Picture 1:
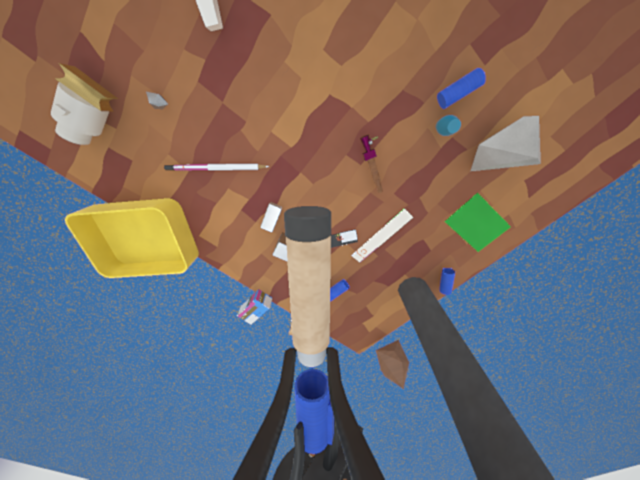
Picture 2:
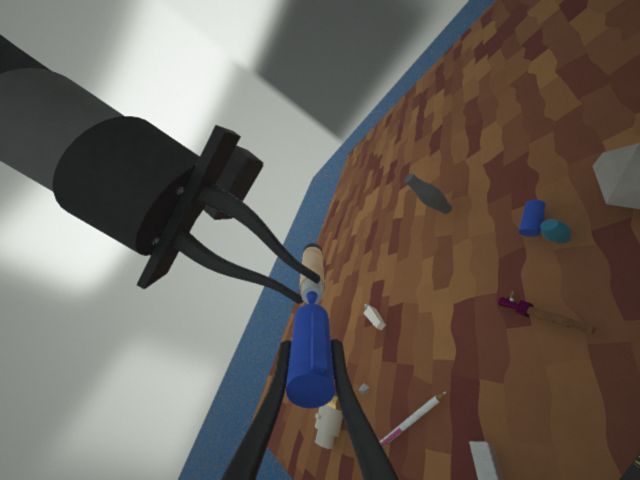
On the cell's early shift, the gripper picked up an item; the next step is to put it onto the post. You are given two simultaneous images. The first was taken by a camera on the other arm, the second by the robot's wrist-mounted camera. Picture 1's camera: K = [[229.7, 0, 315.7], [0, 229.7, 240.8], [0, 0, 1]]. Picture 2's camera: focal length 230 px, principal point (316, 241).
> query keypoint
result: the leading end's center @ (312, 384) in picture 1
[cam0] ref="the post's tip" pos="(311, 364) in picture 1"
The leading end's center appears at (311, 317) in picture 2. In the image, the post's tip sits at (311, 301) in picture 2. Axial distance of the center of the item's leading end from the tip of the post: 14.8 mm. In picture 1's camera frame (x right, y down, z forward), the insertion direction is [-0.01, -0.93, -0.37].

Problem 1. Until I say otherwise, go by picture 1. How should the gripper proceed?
It's lined up and straight, so slide it straight on.
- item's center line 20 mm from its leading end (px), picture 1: (312, 408)
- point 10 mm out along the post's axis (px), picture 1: (312, 378)
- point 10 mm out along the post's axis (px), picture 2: (311, 311)
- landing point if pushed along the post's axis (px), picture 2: (311, 301)
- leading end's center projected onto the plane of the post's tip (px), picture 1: (311, 364)
